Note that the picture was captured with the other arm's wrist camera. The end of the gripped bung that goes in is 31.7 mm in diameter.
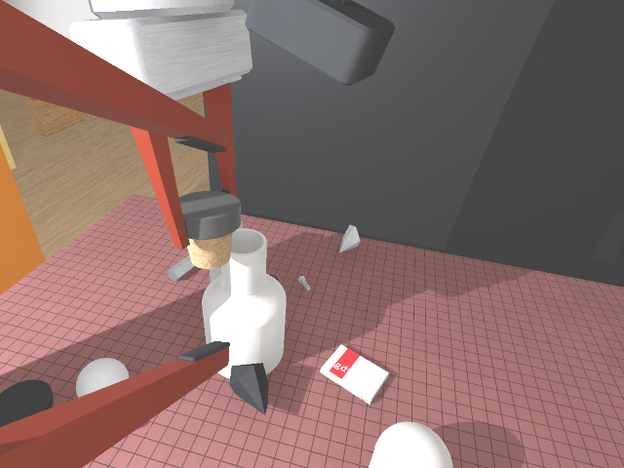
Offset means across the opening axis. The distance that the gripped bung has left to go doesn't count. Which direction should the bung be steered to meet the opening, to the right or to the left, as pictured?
It should be steered to the right.

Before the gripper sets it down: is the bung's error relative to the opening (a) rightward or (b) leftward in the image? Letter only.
b

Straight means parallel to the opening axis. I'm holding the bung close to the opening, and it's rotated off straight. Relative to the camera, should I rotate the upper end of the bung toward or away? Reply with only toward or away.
toward

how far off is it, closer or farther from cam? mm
closer, 32.2 mm

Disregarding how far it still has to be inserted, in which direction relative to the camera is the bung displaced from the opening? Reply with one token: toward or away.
toward

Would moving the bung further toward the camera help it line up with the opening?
No
